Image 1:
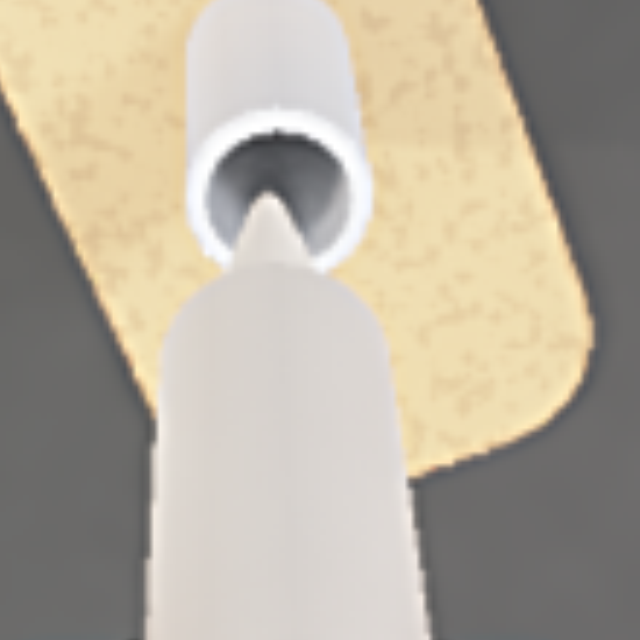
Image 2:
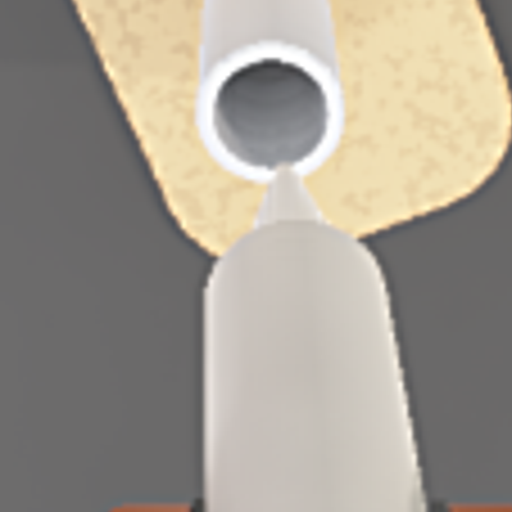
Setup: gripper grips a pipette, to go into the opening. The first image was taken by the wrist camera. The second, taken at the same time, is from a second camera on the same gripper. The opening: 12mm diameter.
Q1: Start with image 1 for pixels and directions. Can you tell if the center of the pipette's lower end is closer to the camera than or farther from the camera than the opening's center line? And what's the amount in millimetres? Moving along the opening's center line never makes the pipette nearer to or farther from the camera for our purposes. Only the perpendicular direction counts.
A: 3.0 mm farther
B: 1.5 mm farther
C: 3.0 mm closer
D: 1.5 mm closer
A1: C

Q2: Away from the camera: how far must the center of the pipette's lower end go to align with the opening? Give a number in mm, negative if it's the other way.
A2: 3.0

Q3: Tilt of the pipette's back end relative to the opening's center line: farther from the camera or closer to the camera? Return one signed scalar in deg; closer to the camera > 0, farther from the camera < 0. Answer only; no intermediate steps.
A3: 1

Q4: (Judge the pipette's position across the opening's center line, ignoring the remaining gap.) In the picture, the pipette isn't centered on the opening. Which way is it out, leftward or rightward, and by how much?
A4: Leftward, 0.9 mm

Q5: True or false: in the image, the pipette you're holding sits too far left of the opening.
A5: True

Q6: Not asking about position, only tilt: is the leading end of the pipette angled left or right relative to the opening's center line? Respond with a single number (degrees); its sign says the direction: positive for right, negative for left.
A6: 1
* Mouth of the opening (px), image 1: [279, 199]
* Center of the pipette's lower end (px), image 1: [267, 209]
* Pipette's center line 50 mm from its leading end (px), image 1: [281, 515]
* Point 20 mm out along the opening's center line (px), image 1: [287, 302]
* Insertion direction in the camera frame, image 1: [-0.06, -0.47, 0.88]
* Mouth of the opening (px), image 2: [271, 114]
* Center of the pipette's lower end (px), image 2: [284, 173]
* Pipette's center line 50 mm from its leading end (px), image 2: [306, 416]
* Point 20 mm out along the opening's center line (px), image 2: [274, 185]
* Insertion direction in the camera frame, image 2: [-0.06, -0.44, 0.89]
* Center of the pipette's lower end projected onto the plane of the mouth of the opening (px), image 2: [282, 141]
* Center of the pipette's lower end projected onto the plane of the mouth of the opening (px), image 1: [264, 165]

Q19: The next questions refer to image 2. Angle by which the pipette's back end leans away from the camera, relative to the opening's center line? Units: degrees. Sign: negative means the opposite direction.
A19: 1
